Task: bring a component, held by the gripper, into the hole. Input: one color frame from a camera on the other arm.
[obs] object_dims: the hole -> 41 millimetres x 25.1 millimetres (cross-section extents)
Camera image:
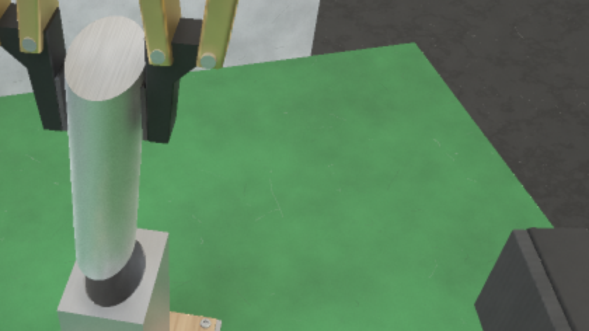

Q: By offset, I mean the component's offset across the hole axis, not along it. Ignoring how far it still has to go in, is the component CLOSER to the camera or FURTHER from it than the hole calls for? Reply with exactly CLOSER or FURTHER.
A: FURTHER
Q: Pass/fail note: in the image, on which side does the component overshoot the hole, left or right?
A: Left
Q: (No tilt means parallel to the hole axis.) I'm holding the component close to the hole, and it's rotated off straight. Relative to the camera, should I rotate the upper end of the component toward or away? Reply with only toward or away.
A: away
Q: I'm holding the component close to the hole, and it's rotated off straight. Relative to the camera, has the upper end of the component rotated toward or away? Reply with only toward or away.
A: toward
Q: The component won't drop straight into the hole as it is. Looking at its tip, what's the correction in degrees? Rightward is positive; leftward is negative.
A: +4°
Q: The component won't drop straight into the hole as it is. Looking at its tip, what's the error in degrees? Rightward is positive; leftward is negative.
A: -4°
